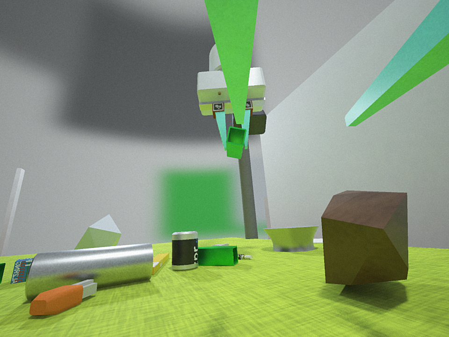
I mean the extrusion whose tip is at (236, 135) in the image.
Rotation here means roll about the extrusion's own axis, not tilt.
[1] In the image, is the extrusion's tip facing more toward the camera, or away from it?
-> Toward
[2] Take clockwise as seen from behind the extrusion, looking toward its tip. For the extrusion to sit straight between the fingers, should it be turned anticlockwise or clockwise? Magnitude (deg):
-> 15° clockwise
